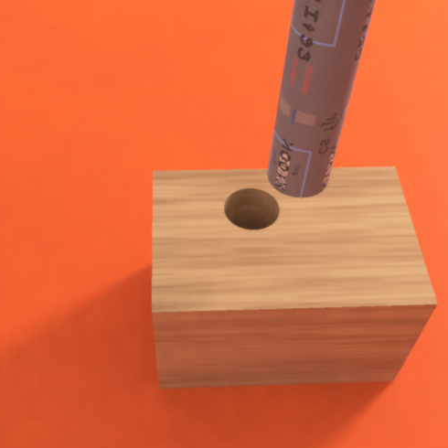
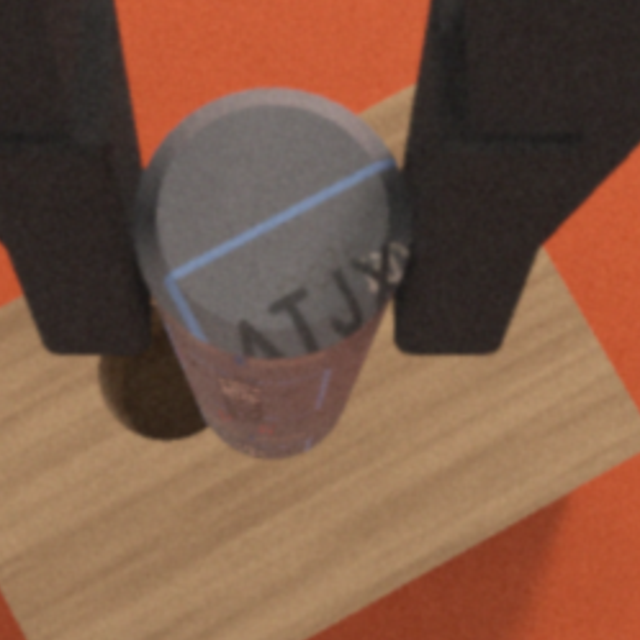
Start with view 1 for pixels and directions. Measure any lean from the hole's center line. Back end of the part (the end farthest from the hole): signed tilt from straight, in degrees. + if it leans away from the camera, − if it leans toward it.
2°

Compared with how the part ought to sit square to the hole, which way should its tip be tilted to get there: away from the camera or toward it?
Away from the camera

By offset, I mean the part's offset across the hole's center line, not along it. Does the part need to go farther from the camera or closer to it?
Farther from the camera, by 9.3 mm.

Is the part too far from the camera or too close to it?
Too close to the camera, by 9.3 mm.

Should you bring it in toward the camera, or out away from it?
Out away from it

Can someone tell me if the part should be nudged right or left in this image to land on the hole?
It should be nudged left.

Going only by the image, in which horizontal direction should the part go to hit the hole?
Leftward
